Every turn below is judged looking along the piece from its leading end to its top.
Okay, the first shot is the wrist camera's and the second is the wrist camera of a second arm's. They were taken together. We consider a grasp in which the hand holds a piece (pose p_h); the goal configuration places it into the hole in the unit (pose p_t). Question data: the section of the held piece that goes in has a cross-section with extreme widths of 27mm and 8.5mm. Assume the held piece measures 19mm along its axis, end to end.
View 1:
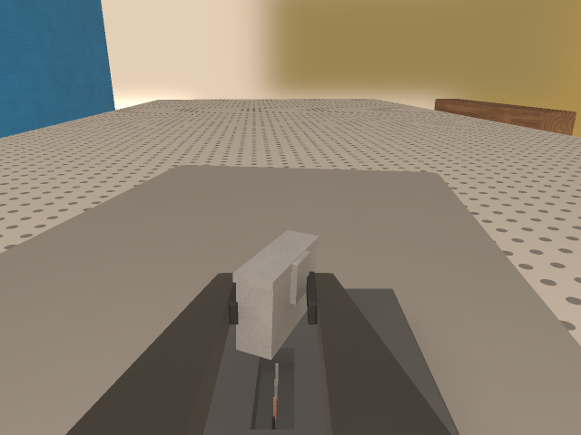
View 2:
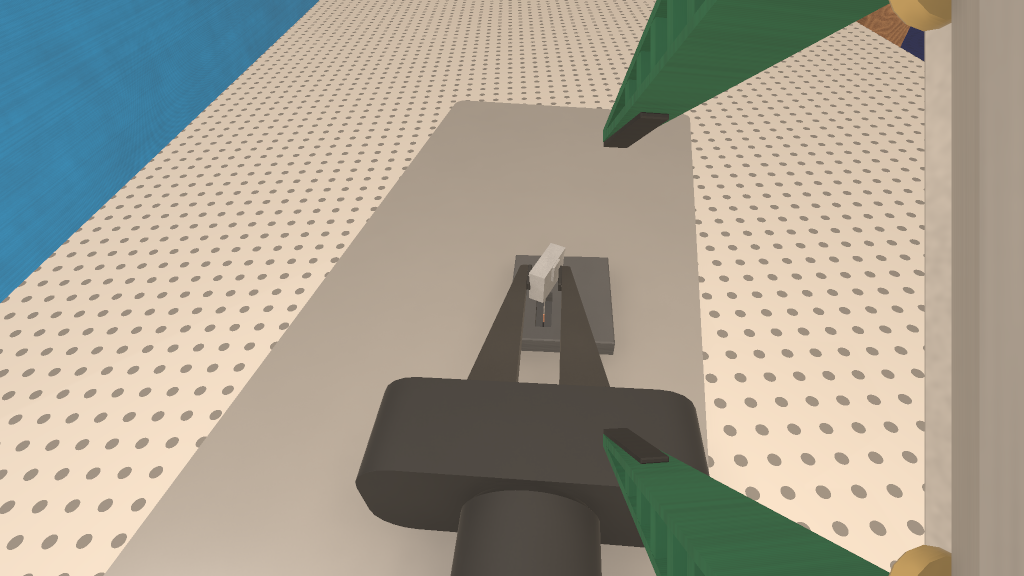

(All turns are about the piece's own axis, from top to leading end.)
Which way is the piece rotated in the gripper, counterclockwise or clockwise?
counterclockwise
